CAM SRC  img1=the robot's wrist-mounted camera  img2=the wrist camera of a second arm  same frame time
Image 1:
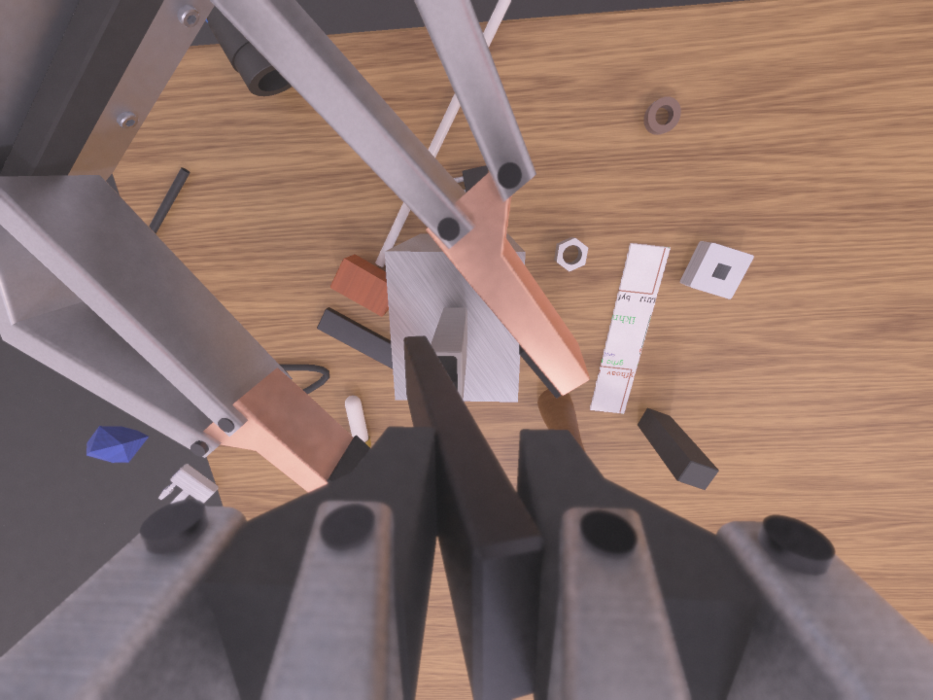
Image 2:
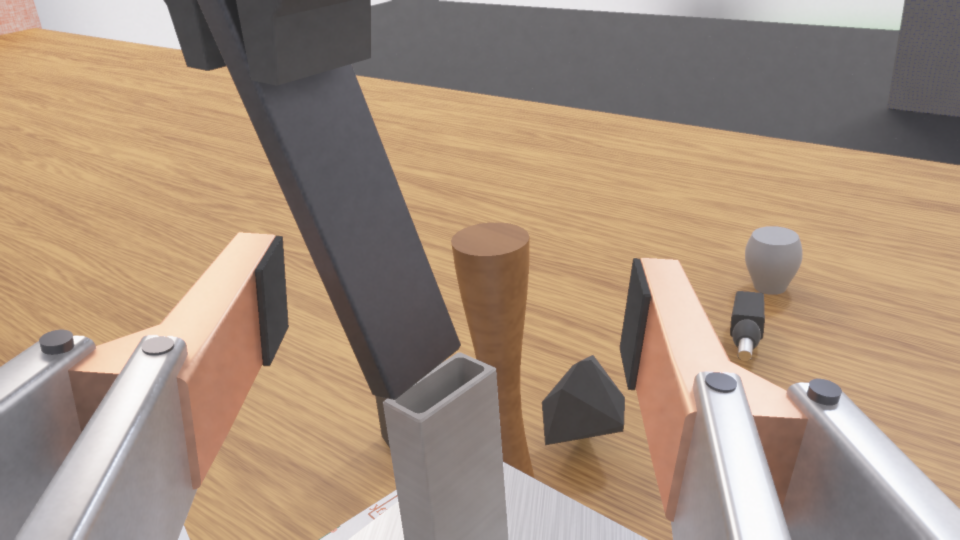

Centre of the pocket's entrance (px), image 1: (445, 383)
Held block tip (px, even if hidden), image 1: (416, 366)
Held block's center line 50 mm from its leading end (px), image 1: (448, 457)
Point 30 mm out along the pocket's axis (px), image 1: (435, 436)
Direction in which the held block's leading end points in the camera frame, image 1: [-0.22, -0.24, 0.94]
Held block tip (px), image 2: (418, 372)
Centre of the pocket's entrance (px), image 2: (440, 383)
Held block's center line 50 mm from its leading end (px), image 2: (309, 108)
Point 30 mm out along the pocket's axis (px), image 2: (425, 249)
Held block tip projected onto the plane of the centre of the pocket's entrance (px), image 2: (425, 425)
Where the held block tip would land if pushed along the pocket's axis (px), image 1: (422, 351)
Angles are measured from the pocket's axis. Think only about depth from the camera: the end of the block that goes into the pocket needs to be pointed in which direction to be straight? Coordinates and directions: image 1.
Toward the camera
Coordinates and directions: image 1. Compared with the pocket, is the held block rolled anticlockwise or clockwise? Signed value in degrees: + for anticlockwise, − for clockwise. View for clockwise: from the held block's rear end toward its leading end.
0
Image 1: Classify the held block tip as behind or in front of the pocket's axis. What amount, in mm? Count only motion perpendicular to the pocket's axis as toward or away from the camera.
In front, 9 mm
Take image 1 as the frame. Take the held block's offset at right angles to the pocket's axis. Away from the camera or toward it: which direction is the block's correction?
Away from the camera.
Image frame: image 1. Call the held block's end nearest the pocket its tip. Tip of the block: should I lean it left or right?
Right.
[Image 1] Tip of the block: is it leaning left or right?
Left.
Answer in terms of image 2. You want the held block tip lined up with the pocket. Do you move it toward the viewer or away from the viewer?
Away
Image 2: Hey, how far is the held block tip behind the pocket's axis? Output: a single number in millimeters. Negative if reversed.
-13
